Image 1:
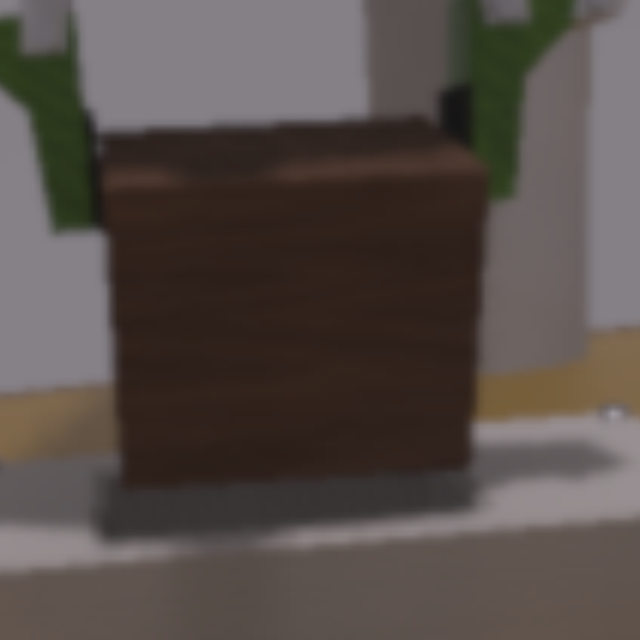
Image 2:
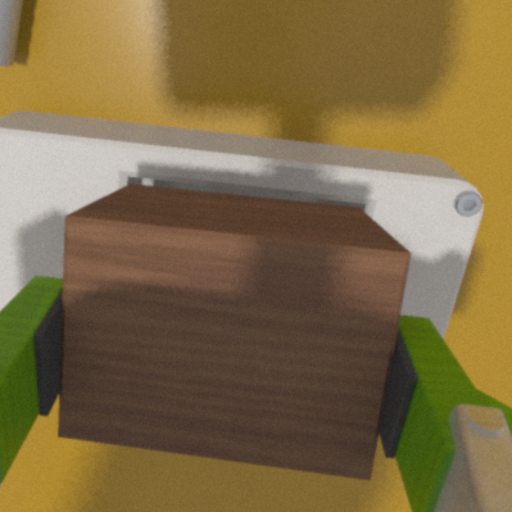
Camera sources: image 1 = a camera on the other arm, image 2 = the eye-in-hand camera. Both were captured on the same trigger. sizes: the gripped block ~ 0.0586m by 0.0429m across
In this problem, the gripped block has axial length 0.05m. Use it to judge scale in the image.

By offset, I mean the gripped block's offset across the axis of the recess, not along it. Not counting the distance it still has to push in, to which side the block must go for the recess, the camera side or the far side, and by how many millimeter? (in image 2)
To the far side, 5.3 mm.
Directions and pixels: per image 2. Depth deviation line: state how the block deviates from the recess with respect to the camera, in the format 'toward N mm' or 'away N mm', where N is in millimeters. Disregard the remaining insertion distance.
toward 5.3 mm
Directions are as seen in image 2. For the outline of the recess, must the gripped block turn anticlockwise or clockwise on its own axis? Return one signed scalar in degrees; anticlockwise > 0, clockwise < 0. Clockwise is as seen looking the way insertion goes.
-1
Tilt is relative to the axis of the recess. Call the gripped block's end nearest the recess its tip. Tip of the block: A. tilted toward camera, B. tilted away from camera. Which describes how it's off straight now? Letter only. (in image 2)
B
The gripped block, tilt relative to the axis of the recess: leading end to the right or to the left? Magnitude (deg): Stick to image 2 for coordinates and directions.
Right, 1 deg
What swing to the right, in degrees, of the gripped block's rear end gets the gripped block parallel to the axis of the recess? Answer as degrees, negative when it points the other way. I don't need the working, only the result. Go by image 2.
1
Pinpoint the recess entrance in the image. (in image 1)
(279, 485)
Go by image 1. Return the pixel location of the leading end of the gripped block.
(281, 433)
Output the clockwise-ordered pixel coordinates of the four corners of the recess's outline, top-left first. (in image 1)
(104, 468), (426, 442), (486, 505), (101, 538)
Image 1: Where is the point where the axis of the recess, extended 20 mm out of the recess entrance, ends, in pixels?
(273, 378)
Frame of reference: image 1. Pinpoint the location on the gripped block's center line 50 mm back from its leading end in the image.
(279, 148)
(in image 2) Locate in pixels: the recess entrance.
(235, 274)
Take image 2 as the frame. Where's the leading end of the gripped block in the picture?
(234, 274)
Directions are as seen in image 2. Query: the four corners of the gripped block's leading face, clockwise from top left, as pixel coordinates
(133, 186), (354, 209), (331, 359), (124, 334)
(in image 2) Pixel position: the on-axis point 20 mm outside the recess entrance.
(232, 309)
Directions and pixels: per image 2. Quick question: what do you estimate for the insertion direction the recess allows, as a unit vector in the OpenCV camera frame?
[0.08, -0.38, 0.92]
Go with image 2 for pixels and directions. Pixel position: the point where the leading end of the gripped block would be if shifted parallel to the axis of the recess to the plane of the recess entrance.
(235, 257)
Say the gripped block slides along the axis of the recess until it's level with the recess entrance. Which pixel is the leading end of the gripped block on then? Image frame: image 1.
(284, 492)
